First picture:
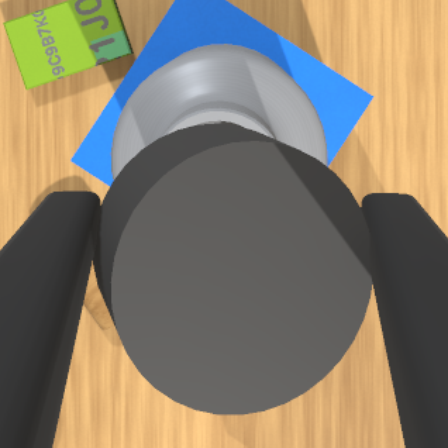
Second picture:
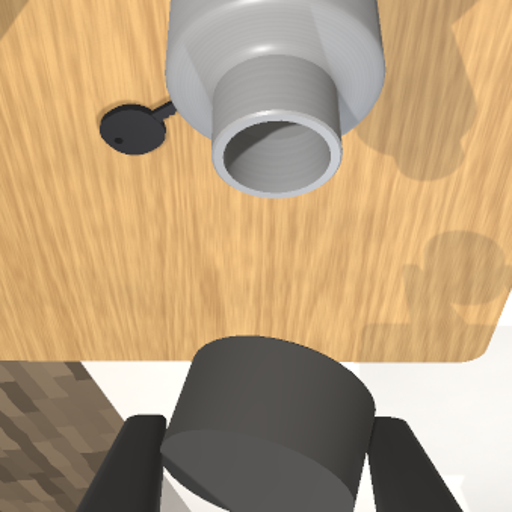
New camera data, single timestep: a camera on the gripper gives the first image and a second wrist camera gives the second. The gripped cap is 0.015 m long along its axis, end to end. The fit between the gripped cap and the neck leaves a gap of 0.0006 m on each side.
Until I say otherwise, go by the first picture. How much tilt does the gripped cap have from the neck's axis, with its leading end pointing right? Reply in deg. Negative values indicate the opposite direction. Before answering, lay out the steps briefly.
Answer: Leading end at (211, 241)
10 mm back along its center line: (235, 265)
If it were straight, that would be at (208, 265)
The difference has a component of 26.6 px right
At about 9.69 px/mm, that's 26.6 / 9.69 = 2.7 mm
Its rear end leans asin(2.7 / 10) = 16° that way, so its leading end points left
=> -16

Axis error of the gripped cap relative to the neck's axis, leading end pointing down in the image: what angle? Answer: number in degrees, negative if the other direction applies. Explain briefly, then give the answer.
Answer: Leading end at (211, 241)
10 mm back along its center line: (235, 265)
If it were straight, that would be at (208, 265)
The difference has a component of 1.0 px down in the image
At about 9.68 px/mm, that's 1.0 / 9.68 = 0.1 mm
Its rear end leans asin(0.1 / 10) = 1° that way, so its leading end points up in the image
=> -1

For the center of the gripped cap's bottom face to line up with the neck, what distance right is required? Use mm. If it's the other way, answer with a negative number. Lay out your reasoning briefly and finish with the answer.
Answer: Leading end at (211, 241), neck at (217, 176)
Gap along the axis ≈ 43.6 mm
Pushed straight on, it lands at (217, 174)
Its miss has a component of 0.1 px left
Scale that way ≈ 6.1 px/mm
Offset = 0.1 / 6.1 = 0.0 mm
=> 0.0

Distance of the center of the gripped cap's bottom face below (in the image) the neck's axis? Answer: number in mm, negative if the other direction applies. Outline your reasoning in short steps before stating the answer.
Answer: Leading end at (211, 241), neck at (217, 176)
Gap along the axis ≈ 43.6 mm
Pushed straight on, it lands at (217, 174)
Its miss has a component of 2.1 px up in the image
Scale that way ≈ 6.09 px/mm
Offset = 2.1 / 6.09 = 0.3 mm
=> -0.3
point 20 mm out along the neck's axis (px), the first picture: (215, 201)
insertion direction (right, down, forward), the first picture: [-0.01, 0.00, 1.00]
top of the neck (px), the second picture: (276, 158)
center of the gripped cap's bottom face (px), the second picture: (282, 389)
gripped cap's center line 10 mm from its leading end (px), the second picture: (264, 451)
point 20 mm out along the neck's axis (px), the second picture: (279, 253)
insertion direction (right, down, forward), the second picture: [0.01, -0.79, 0.61]
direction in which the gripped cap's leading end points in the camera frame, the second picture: [0.28, -0.75, 0.60]
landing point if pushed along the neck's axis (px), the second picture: (276, 159)
